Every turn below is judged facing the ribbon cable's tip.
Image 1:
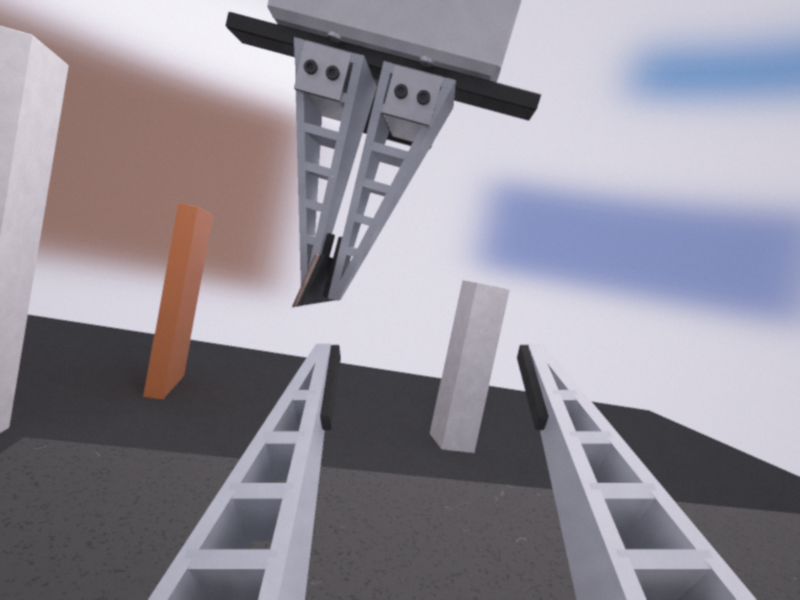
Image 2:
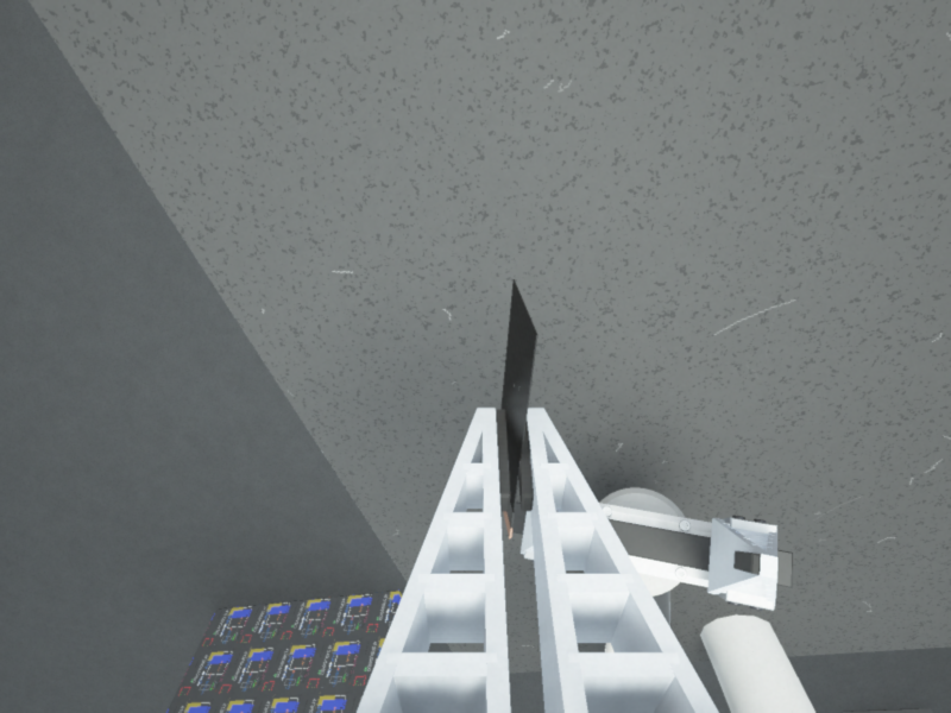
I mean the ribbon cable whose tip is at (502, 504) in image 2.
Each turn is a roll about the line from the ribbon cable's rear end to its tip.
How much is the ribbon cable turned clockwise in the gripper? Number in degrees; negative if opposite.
9
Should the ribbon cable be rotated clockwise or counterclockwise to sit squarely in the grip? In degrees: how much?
counterclockwise, 9 deg
